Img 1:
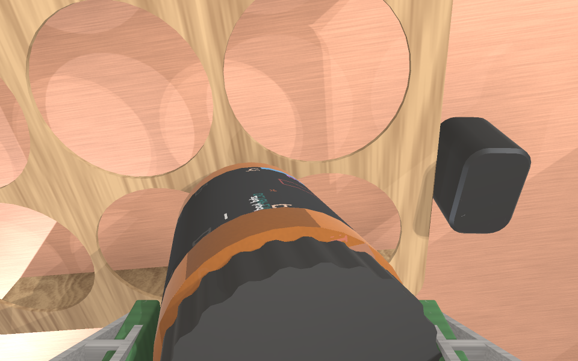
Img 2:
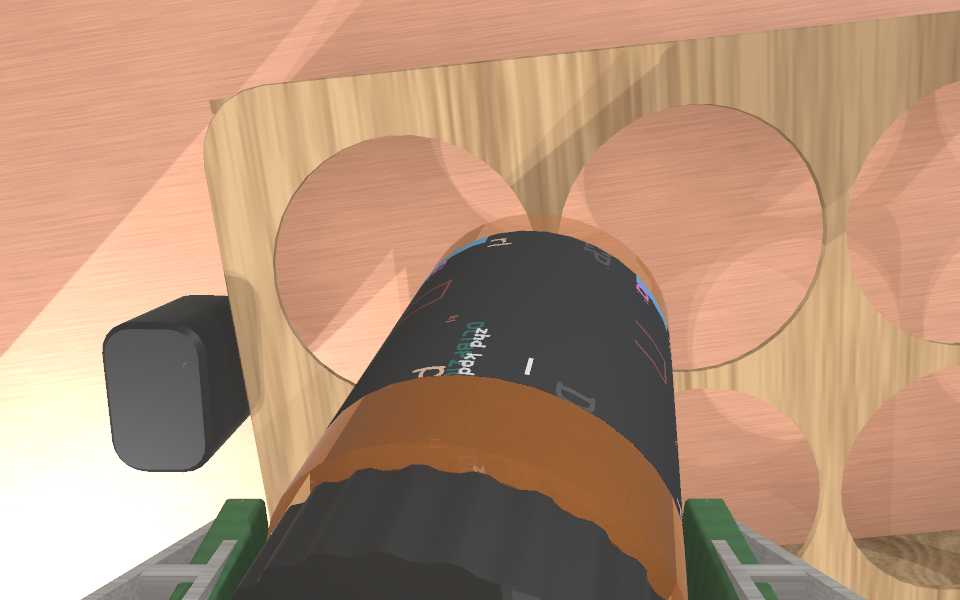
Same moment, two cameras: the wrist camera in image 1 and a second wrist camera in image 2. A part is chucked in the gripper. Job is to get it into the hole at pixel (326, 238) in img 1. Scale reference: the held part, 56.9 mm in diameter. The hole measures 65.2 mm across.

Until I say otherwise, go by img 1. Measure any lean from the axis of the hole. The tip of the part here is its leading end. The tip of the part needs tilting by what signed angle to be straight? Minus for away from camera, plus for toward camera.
+17°
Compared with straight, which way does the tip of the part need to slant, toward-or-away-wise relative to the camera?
Toward the camera
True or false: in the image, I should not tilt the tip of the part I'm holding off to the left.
True
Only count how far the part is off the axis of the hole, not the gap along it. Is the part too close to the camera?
Yes.
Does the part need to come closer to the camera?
No.
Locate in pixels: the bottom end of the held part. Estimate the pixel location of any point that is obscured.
[249, 231]
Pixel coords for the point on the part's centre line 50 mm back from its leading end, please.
[271, 293]
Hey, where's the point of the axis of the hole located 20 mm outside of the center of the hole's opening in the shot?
[331, 270]
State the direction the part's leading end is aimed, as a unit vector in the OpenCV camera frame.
[-0.22, -0.22, 0.95]
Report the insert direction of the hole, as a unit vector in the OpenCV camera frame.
[0.00, -0.50, 0.87]
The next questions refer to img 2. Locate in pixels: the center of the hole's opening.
[406, 272]
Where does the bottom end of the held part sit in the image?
[541, 325]
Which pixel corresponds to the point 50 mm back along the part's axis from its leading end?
[500, 477]
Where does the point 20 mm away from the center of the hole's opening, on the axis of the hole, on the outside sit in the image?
[395, 287]
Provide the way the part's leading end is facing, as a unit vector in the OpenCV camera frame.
[0.22, -0.47, 0.86]
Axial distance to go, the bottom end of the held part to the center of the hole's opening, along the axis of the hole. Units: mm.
9.5 mm
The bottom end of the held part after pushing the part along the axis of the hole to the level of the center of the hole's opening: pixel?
[538, 316]
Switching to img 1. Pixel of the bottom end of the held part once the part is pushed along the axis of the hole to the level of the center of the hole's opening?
[251, 217]
